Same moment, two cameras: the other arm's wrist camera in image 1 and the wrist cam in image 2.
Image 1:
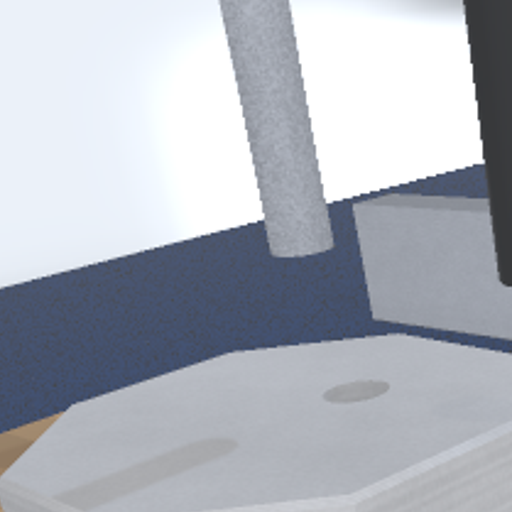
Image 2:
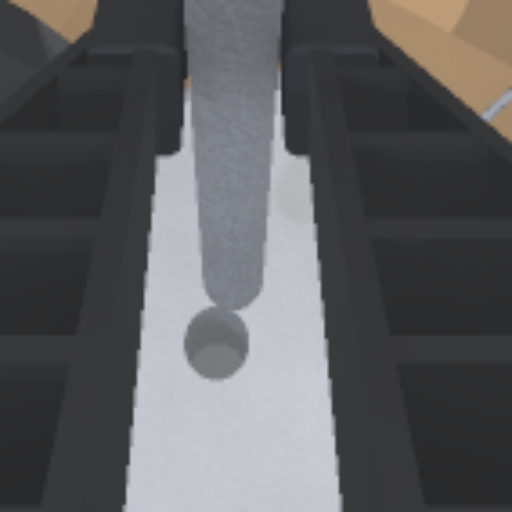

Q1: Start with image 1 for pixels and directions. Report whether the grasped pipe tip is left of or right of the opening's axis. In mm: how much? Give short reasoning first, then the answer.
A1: Tip at (302, 249), opening at (356, 391)
Gap along the axis ≈ 25.0 mm
Pushed straight in, it lands at (333, 400)
Its miss has a component of 24.4 px left
Scale that way ≈ 6.11 px/mm
Offset = 24.4 / 6.11 = 4.0 mm
So: left, 4.0 mm

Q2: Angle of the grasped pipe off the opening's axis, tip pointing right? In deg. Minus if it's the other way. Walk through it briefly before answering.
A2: Tip at (302, 249)
30 mm back along its center line: (262, 44)
If it were straight, that would be at (261, 44)
The difference has a component of 1.4 px right
At about 7.01 px/mm, that's 1.4 / 7.01 = 0.2 mm
Its top leans asin(0.2 / 30) = 0° that way
So: 0

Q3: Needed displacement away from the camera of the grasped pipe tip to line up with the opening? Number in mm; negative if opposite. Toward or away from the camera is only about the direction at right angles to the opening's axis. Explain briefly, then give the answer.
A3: Image 1: tip at (302, 249), opening at (356, 391)
Image 2: tip at (233, 276), opening at (216, 342)
Let g be the gap along the axis, d the offset away from image 1's camera, and s the offset to the right in image 1
s ≈ -4.0 mm
In image 1 it looks 23.1 mm out along the axis: 0.95 g + 0.3 d = 23.1
In image 2 it looks 9.0 mm out along the axis: 0.21 g - 0.91 d - 0.36 s = 9.0
Solving: g = 25.1 mm, d = -2.5 mm
So: 2.5
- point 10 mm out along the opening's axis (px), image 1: (345, 333)
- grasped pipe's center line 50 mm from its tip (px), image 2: (233, 163)
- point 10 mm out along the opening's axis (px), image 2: (216, 328)
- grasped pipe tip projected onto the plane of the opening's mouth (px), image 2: (231, 317)
